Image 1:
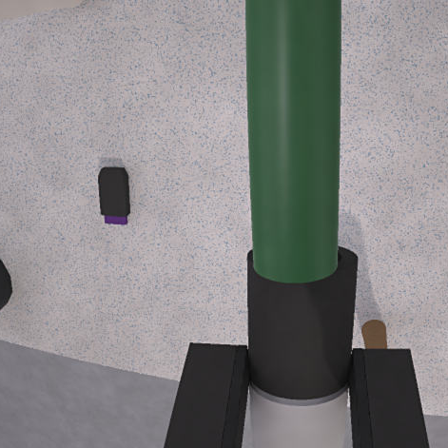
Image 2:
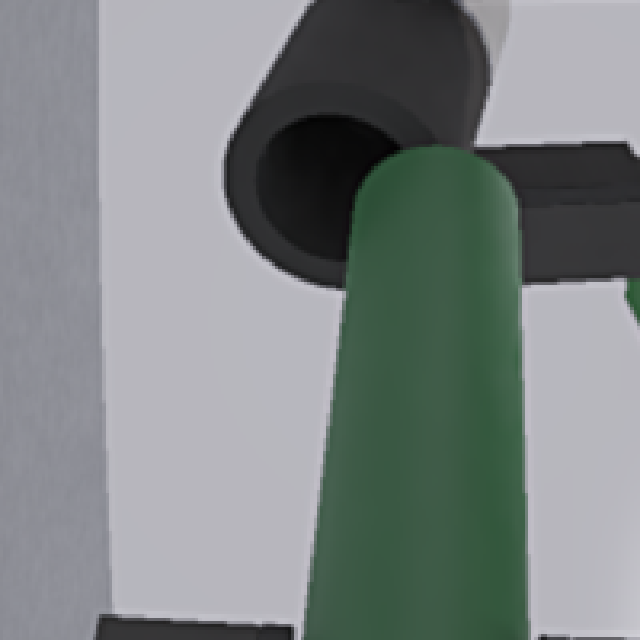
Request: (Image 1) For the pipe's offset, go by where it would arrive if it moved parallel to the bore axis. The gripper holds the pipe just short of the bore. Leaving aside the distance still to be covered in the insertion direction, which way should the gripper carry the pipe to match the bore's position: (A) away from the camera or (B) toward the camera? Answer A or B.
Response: A

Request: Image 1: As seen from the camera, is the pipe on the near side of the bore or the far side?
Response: near

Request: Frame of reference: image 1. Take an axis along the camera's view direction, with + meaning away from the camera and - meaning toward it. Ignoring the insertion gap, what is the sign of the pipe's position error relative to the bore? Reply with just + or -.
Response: -

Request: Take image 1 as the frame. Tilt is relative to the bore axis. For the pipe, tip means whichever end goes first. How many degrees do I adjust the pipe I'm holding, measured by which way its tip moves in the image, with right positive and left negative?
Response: -2°

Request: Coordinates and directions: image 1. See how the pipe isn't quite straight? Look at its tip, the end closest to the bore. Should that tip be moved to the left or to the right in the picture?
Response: Left

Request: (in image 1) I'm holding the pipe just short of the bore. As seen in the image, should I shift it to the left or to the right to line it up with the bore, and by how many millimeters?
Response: To the right, 1.4 mm

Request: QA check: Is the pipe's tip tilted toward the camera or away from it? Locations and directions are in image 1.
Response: The tip is tilted 7° away from the camera.
